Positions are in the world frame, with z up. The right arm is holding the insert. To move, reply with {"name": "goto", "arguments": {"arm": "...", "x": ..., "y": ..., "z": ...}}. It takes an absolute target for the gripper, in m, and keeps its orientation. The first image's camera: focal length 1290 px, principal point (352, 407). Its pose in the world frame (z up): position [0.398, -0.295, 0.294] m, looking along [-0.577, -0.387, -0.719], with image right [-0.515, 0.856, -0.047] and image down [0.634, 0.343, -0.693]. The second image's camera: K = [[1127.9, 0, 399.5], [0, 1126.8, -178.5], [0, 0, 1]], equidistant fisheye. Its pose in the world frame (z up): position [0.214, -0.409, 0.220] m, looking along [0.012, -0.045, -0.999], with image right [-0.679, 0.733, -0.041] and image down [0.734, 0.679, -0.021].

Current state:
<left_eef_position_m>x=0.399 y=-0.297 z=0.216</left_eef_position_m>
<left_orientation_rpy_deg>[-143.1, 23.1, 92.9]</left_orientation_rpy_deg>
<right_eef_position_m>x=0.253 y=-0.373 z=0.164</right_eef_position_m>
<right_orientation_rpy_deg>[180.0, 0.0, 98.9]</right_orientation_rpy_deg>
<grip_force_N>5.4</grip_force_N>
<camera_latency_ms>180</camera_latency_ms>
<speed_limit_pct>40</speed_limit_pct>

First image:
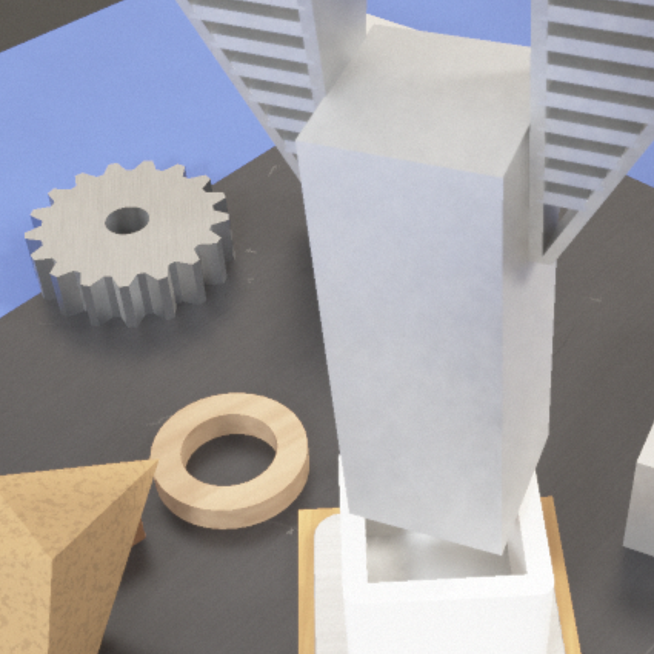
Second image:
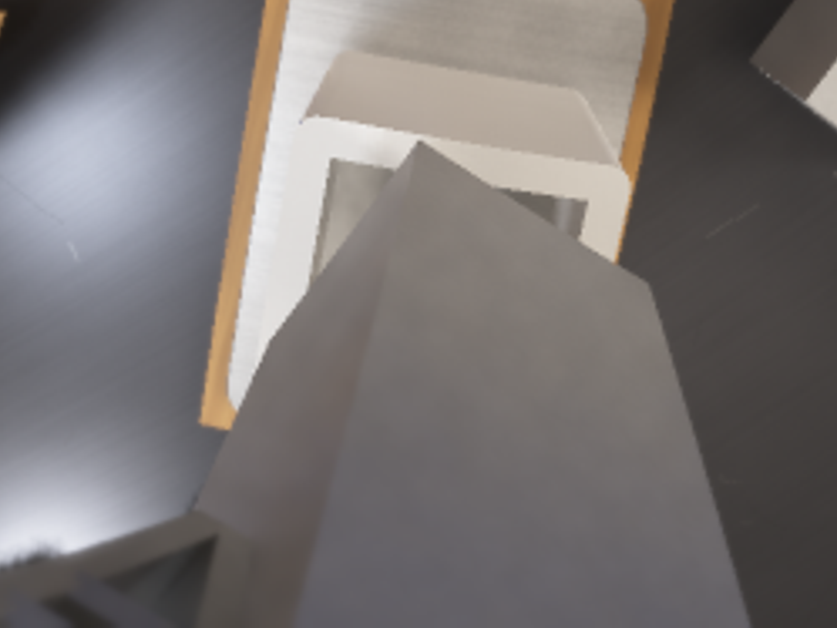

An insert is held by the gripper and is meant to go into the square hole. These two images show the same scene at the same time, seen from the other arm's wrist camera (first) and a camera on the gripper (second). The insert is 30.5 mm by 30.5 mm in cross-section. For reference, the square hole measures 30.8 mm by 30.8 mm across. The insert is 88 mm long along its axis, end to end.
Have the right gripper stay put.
{"name": "goto", "arguments": {"arm": "right", "x": 0.253, "y": -0.373, "z": 0.164}}
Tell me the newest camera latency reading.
180 ms
